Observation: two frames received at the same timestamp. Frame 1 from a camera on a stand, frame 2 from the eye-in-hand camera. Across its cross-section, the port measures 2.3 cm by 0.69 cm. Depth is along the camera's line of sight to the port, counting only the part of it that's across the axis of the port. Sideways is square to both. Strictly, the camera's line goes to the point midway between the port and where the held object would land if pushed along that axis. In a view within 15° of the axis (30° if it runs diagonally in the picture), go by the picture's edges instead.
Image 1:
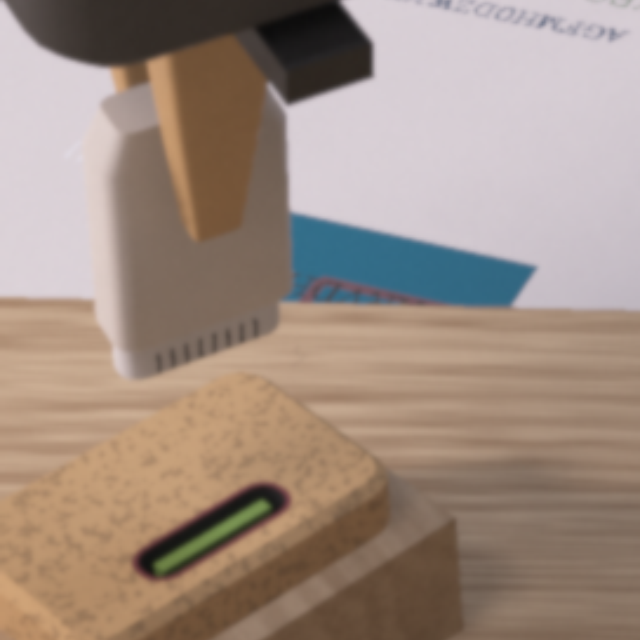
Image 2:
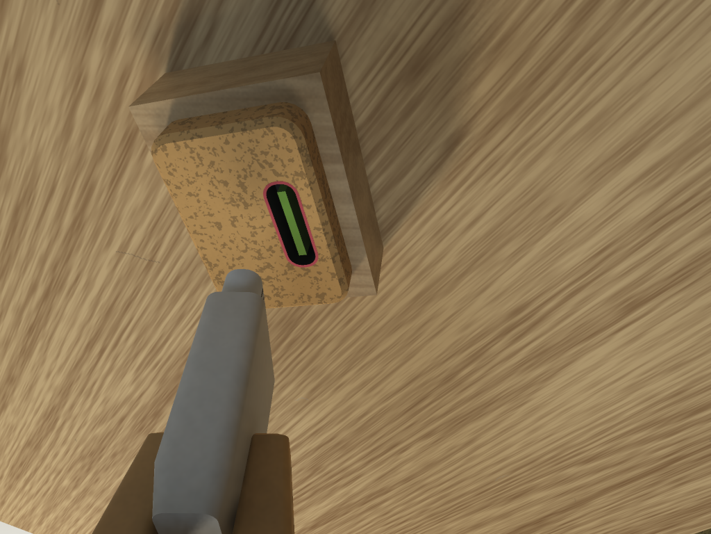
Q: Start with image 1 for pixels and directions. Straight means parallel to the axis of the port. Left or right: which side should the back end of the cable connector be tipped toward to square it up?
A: Left

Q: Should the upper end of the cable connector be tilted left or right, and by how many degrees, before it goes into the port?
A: Left, 2 degrees

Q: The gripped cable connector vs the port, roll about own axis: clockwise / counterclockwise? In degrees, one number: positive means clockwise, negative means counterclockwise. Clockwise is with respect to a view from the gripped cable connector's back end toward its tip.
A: 13

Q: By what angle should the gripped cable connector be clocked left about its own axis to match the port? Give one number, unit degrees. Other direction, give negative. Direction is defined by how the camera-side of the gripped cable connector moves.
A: -13

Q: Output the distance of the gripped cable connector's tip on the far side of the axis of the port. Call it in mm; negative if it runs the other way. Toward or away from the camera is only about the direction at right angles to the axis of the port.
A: 1.7

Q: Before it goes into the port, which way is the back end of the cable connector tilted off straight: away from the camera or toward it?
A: The back end is tilted 6° toward the camera.

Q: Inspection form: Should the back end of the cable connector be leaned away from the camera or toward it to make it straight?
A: The back end should be leaned 6° away from the camera.

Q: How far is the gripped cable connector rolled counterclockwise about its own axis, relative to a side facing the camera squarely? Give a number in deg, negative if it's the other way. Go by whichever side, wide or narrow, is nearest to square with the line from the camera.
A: 22
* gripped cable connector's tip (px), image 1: (197, 342)
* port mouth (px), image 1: (212, 530)
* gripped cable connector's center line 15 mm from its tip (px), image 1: (192, 259)
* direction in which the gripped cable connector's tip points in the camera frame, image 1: [-0.09, 0.78, 0.62]
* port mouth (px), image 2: (291, 226)
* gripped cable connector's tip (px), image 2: (249, 314)
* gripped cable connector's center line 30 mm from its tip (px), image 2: (217, 458)
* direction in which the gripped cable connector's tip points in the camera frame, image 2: [0.01, -0.63, 0.77]
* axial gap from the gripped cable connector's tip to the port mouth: 31.2 mm
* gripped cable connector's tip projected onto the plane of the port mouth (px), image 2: (286, 221)
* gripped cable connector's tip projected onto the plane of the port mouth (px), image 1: (218, 521)

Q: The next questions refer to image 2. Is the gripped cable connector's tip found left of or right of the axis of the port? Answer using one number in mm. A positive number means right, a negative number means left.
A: -1.7

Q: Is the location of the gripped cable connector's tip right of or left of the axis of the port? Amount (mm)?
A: left, 1.7 mm
